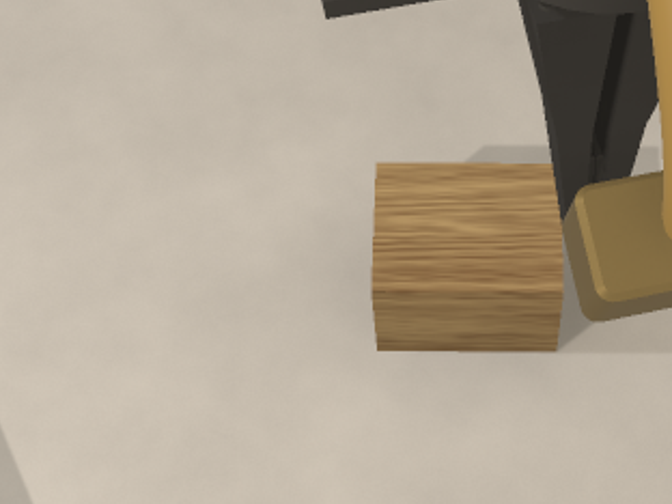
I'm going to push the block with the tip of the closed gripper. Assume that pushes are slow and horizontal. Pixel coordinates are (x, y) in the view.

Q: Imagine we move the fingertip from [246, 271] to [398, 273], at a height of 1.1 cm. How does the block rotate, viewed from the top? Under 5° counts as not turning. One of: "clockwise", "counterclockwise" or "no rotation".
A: no rotation
